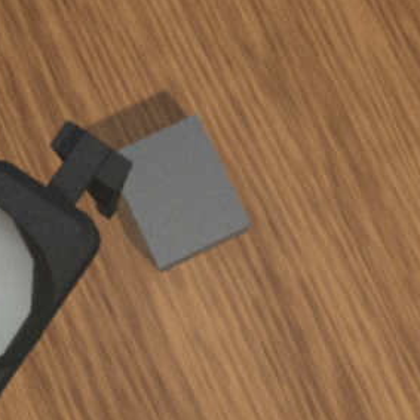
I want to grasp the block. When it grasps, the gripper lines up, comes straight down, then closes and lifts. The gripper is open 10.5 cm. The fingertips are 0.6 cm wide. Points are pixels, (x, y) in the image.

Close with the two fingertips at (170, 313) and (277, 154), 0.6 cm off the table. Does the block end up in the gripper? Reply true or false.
false
